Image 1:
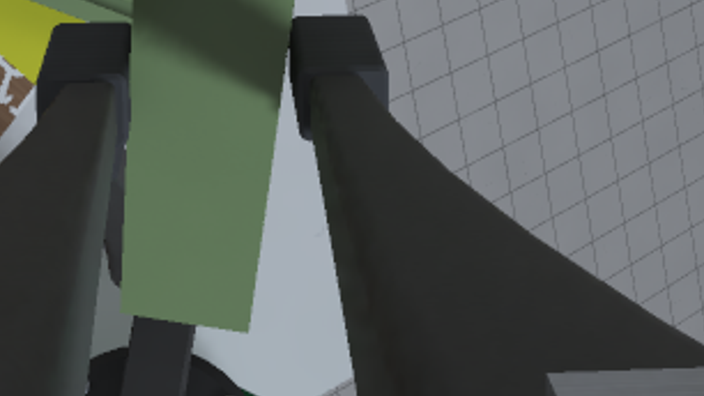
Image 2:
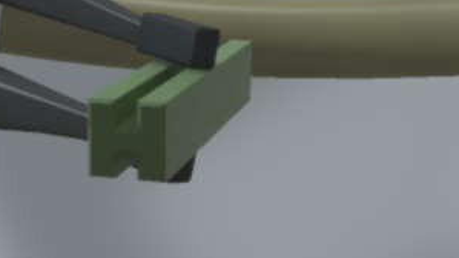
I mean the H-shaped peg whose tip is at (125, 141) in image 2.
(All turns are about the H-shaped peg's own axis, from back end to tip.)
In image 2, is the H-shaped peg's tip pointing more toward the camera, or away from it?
toward
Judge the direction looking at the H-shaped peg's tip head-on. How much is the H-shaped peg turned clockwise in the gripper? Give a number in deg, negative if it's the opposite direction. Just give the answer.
-10
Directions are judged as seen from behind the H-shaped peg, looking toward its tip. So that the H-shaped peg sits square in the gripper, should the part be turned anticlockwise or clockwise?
anticlockwise
